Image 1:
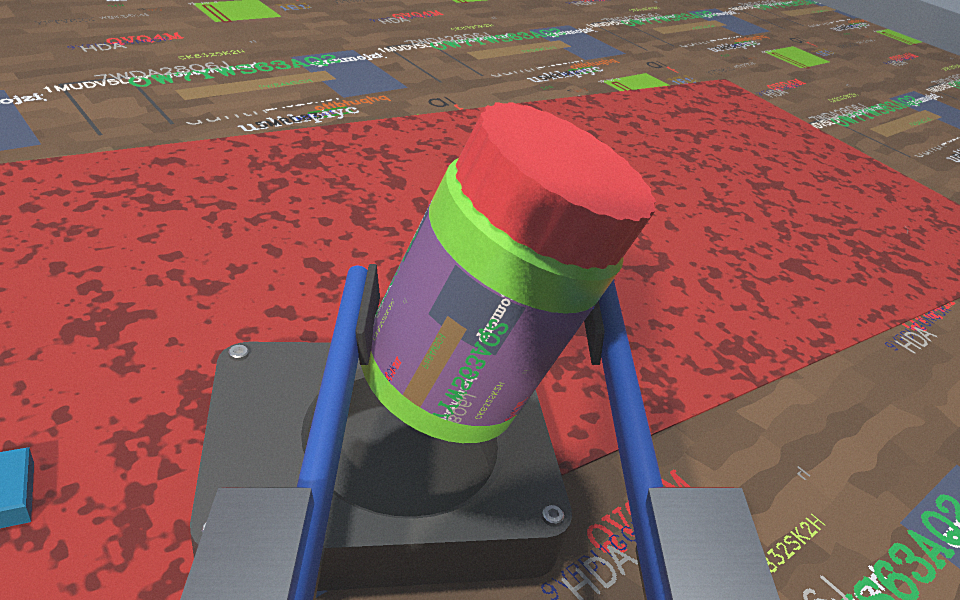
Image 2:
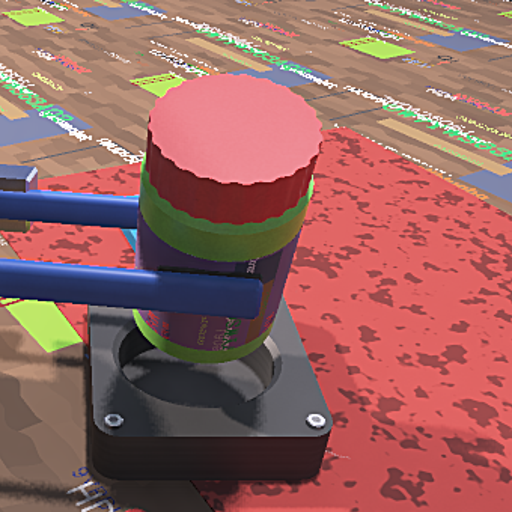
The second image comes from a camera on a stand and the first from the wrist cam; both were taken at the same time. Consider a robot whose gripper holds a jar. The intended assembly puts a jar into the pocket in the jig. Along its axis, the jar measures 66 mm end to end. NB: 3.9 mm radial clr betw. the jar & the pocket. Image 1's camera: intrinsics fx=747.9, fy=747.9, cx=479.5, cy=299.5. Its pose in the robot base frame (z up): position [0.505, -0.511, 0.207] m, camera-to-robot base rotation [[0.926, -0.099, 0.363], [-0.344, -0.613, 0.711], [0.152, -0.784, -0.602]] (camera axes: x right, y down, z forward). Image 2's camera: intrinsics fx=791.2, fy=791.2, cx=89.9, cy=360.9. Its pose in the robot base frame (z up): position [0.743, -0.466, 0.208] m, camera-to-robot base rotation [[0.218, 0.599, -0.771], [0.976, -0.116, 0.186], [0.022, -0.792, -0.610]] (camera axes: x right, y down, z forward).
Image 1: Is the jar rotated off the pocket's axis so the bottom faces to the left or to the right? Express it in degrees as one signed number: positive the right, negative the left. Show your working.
Bottom at [437, 380]
50 mm back along its center line: [532, 222]
If it were straight, that would be at [465, 206]
The difference has a component of 68.5 px to the right
At about 4.78 px/mm, that's 68.5 / 4.78 = 14.3 mm
Its back end leans asin(14.3 / 50) = 17° that way, so its bottom points to the left
So: -17
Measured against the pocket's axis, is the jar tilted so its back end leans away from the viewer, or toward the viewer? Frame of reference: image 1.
away
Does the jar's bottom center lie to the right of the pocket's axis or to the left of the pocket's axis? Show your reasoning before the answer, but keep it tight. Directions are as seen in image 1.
Bottom at [437, 380], pocket at [406, 432]
Gap along the axis ≈ 20.0 mm
Pushed straight in, it lands at [428, 435]
Its miss has a component of 22.5 px to the right
Scale that way ≈ 3.81 px/mm
Offset = 22.5 / 3.81 = 5.9 mm
So: right
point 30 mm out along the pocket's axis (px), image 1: [417, 347]
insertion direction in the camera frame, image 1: [-0.15, 0.78, 0.60]
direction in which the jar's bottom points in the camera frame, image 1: [-0.43, 0.72, 0.54]
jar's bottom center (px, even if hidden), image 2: [202, 310]
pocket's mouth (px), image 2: [196, 352]
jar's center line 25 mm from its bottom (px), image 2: [212, 251]
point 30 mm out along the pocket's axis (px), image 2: [207, 271]
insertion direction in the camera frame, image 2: [-0.02, 0.79, 0.61]
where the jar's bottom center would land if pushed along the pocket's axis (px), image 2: [195, 364]
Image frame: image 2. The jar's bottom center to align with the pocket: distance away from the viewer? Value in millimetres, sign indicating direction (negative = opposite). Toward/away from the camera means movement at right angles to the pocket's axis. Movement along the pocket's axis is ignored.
5.9
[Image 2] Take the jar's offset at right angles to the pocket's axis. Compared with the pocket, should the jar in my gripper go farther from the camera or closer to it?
It should go farther from the camera.
